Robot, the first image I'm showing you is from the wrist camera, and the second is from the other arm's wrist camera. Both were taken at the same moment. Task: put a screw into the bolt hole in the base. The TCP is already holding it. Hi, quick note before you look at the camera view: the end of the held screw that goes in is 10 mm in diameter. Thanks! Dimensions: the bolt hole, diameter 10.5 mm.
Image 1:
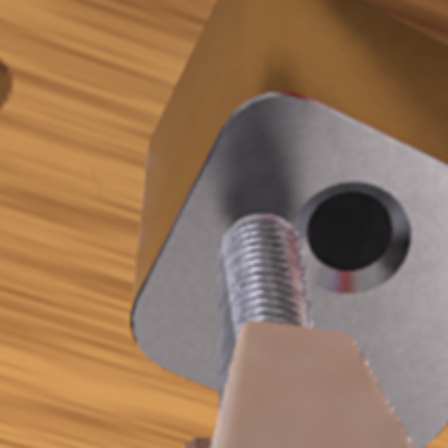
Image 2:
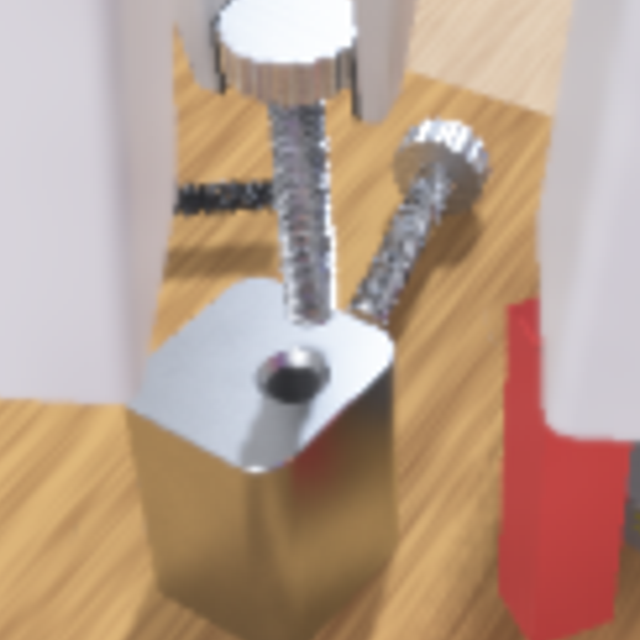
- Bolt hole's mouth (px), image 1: (350, 239)
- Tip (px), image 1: (261, 251)
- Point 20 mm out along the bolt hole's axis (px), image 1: (363, 316)
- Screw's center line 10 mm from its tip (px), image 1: (263, 291)
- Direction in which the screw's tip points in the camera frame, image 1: [0.00, -0.58, 0.82]
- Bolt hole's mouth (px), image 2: (292, 376)
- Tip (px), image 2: (310, 311)
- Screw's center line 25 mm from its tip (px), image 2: (303, 208)
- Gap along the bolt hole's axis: 0.70 cm
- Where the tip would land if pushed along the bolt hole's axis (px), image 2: (312, 338)
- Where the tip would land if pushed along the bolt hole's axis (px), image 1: (260, 226)
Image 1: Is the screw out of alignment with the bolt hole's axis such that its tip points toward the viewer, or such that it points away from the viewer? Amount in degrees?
0.0 deg
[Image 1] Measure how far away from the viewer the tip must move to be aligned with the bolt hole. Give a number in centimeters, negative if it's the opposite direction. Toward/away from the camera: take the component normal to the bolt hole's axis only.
0.30
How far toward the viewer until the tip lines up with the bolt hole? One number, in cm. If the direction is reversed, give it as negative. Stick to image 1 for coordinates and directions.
-0.30
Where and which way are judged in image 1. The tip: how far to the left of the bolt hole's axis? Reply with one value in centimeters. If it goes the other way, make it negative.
1.06
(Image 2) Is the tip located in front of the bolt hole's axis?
No
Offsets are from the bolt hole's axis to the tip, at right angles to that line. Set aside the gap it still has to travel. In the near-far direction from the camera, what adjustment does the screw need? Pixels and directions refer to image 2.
Move it nearer the camera.
